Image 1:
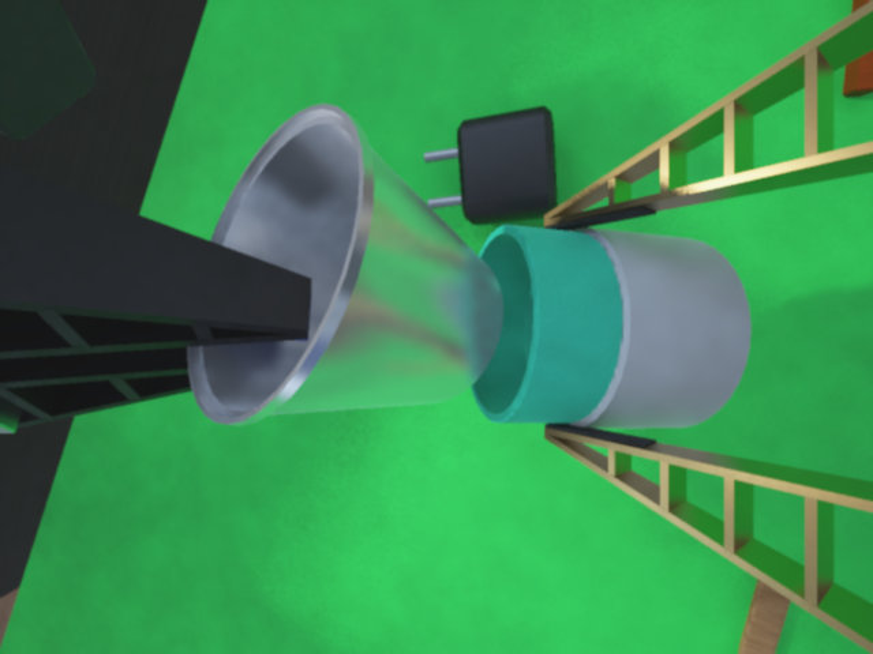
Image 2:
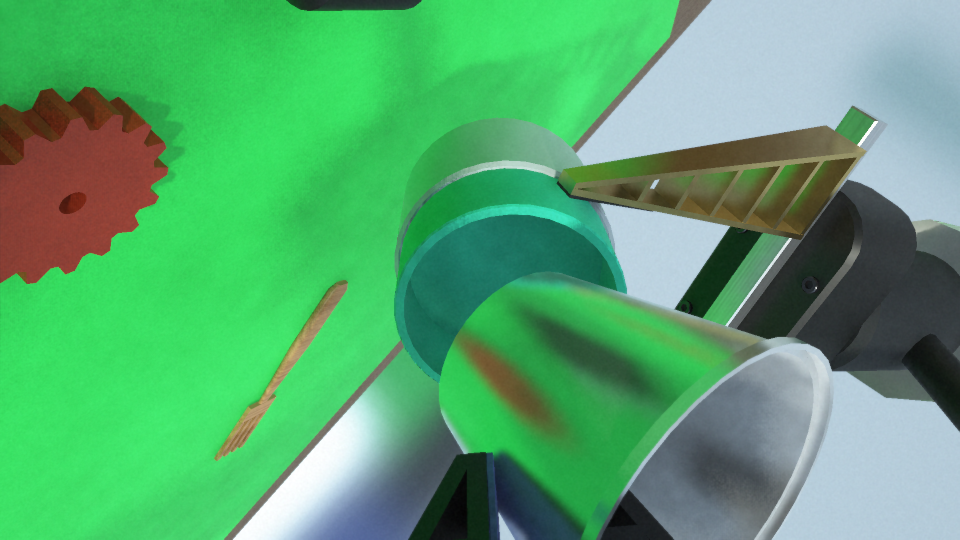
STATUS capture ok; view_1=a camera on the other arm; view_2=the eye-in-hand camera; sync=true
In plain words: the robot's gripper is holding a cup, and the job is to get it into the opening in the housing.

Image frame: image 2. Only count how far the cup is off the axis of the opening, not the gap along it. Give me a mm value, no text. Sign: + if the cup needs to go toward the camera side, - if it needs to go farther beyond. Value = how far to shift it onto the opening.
2
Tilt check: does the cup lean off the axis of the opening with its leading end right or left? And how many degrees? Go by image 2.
Left, 33.3 degrees
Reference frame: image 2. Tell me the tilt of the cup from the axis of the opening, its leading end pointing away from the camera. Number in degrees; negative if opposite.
-4.8
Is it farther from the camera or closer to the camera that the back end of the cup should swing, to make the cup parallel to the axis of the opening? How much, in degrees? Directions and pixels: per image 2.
Closer, 4.8 degrees
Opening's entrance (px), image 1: x=493, y=323
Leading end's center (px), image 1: x=439, y=325
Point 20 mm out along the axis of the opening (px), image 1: x=420, y=319
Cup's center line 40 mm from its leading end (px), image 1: x=301, y=274
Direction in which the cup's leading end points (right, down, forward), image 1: [0.68, 0.25, 0.69]
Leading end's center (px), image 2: x=520, y=360
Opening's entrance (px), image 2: x=511, y=311
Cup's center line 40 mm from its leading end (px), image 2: x=672, y=480
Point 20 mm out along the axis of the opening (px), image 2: x=518, y=366
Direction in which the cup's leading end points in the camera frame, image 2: [-0.58, -0.39, 0.71]
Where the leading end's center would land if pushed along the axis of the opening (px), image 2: x=515, y=318
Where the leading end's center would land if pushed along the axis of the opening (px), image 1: x=495, y=328
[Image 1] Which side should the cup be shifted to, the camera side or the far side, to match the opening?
The far side, 2 mm.
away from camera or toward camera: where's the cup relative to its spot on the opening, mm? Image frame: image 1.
toward camera, 2 mm
